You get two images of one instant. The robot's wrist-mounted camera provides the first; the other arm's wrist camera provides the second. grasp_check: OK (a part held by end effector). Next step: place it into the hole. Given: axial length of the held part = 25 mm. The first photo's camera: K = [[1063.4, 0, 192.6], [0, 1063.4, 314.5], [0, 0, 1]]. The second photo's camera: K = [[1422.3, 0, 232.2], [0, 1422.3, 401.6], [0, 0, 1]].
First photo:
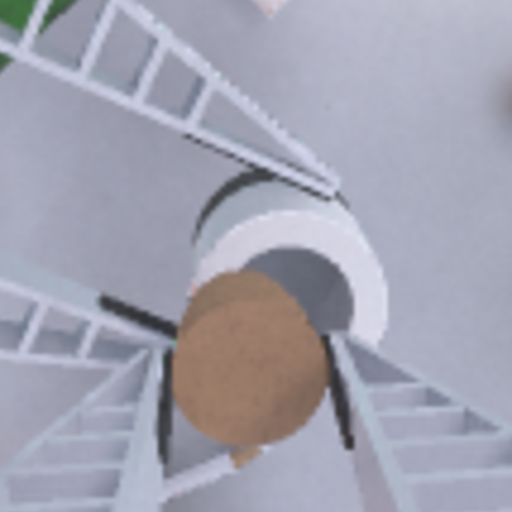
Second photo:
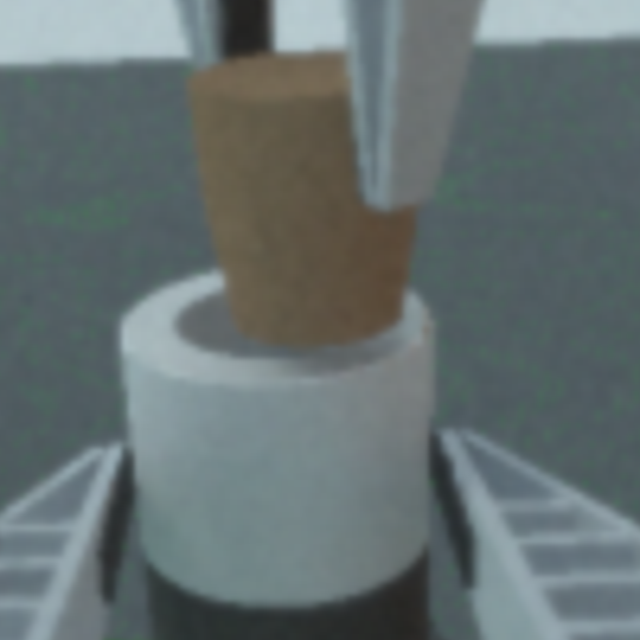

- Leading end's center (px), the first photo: (239, 320)
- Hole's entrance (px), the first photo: (288, 309)
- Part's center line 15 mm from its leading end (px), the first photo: (245, 351)
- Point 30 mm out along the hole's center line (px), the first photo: (302, 377)
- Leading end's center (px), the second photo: (318, 315)
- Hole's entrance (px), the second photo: (274, 317)
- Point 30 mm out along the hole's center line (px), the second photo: (261, 34)
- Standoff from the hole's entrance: 2.8 mm
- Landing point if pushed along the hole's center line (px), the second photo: (319, 341)
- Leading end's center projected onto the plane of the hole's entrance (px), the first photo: (239, 314)
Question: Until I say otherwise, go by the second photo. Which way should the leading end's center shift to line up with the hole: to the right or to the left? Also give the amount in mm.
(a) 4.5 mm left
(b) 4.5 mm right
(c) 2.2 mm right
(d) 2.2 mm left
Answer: a
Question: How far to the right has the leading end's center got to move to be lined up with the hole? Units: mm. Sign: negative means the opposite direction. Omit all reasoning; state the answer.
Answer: -4.5
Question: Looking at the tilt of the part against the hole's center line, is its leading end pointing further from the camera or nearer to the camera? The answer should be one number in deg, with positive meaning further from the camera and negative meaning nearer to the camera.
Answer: -2
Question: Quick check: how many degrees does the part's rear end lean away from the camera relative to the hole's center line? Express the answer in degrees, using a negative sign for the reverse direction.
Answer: 2
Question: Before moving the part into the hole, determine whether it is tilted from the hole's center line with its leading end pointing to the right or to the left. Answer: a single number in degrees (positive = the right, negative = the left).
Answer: 1
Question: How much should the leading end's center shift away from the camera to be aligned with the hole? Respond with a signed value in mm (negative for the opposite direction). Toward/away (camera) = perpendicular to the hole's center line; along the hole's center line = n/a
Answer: 6.9
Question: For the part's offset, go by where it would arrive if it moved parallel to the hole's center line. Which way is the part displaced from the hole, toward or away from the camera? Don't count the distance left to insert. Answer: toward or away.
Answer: toward
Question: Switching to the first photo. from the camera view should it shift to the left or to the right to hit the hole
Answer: to the right
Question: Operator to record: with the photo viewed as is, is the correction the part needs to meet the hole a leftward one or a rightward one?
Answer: Rightward
